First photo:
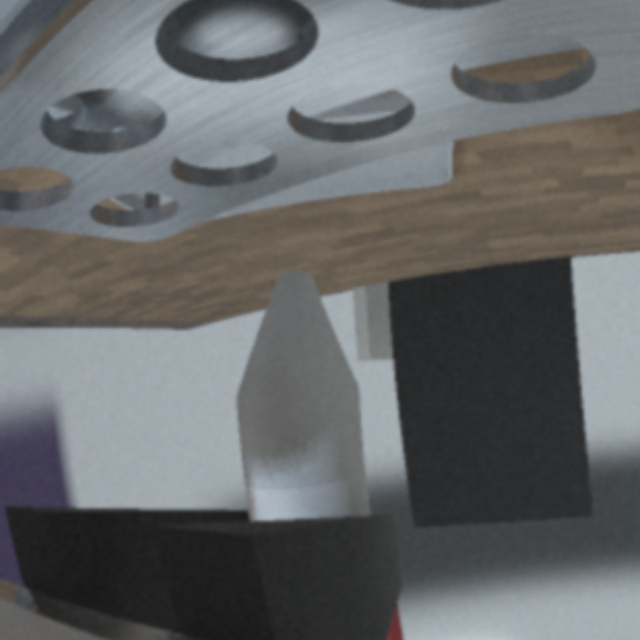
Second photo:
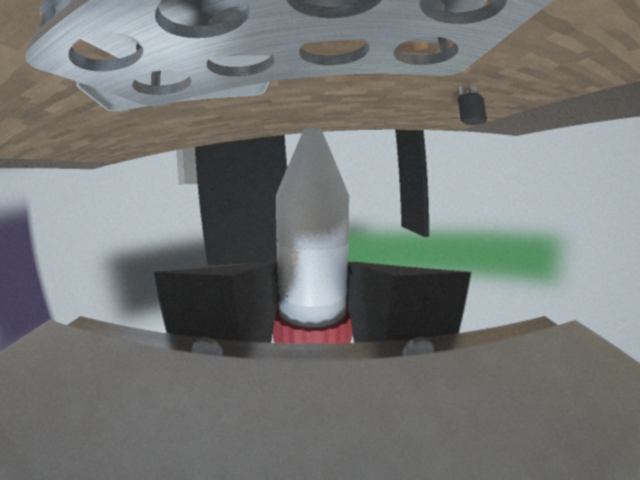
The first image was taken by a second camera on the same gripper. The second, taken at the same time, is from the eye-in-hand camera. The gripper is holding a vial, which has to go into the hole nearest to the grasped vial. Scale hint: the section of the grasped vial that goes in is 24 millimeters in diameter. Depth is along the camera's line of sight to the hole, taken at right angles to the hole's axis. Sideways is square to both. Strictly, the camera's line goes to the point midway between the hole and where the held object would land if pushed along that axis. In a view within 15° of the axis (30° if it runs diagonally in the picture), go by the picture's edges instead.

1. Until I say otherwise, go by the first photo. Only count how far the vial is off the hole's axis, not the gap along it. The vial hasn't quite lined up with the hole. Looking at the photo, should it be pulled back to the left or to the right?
It should be pulled back to the right.
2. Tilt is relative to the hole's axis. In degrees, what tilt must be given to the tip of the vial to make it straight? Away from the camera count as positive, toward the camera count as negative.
+3.7°
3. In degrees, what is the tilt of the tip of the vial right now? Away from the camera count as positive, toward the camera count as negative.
-3.7°
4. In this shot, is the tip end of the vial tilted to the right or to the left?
It's tilted to the right.
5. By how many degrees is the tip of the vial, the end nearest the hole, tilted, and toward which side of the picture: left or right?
2.9° to the right
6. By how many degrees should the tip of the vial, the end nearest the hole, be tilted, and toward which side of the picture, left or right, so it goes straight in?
2.9° to the left
